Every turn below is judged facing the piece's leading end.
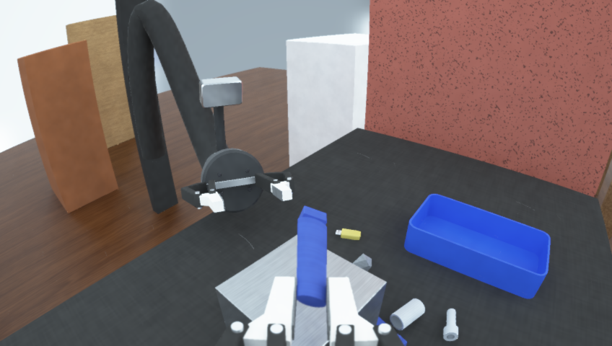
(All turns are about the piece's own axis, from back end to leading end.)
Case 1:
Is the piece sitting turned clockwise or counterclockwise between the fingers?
Counterclockwise

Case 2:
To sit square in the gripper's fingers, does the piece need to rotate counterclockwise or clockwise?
Clockwise
